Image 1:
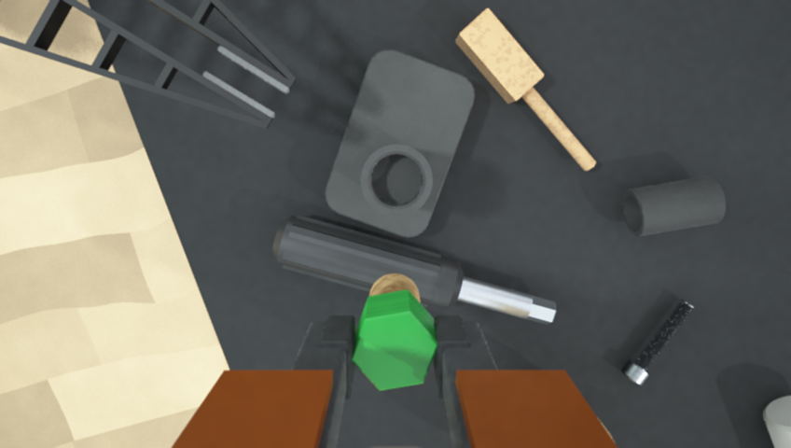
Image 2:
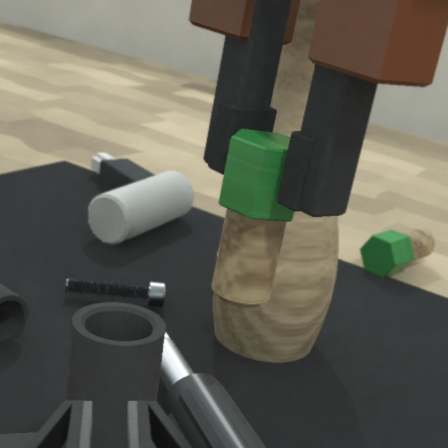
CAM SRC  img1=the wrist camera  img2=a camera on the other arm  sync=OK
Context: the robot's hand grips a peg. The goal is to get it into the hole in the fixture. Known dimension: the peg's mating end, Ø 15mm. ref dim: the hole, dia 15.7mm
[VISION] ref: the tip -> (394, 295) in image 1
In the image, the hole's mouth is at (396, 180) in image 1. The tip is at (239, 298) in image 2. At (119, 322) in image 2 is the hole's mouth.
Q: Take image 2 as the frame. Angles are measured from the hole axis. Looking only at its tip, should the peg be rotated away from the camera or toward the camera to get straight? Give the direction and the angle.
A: Away from the camera, 2°
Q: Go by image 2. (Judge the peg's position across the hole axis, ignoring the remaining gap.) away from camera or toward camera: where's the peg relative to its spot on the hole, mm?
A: away from camera, 21.1 mm
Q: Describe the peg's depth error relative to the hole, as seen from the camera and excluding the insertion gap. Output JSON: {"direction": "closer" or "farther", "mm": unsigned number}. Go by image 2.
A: {"direction": "farther", "mm": 21.1}
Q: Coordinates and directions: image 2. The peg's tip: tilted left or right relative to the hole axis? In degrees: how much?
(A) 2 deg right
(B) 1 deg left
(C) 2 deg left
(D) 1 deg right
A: C
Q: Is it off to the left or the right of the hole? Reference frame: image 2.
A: right
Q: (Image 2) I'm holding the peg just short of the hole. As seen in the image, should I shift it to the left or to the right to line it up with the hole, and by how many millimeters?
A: To the left, 27.7 mm
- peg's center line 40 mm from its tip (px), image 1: (394, 350)
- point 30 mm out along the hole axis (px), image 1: (397, 187)
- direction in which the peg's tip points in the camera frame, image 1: [0.00, -0.18, 0.98]
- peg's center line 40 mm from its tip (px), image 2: (271, 144)
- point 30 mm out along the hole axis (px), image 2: (132, 198)
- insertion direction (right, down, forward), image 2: [-0.13, 0.91, 0.39]
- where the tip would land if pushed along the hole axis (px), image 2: (239, 300)
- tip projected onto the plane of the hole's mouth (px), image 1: (394, 295)
